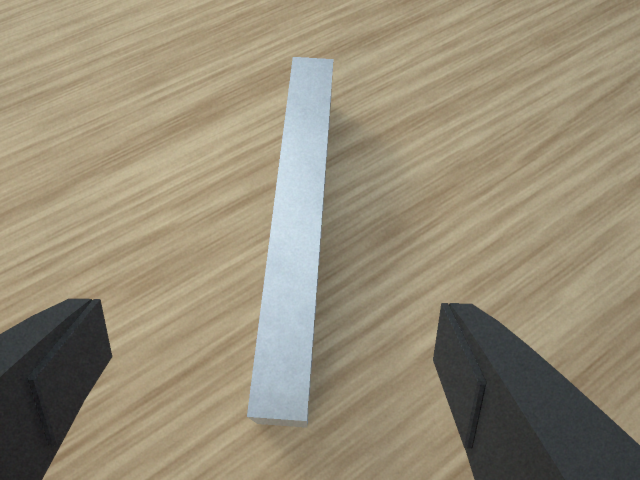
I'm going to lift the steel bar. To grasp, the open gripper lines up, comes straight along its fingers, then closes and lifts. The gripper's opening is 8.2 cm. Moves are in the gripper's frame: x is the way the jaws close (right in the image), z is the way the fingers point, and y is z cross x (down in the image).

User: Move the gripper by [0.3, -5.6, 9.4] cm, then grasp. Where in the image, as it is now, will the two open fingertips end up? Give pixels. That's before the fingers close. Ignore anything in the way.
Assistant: [192, 65] and [403, 69]

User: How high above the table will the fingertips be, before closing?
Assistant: 5.9 cm

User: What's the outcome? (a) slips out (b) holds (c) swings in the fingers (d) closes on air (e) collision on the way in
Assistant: d

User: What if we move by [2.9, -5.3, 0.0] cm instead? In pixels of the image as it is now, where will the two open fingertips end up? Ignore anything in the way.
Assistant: [208, 111] and [611, 118]

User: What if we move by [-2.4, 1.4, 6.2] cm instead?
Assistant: [118, 263] and [331, 266]

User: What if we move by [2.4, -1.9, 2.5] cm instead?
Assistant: [220, 222] and [508, 226]
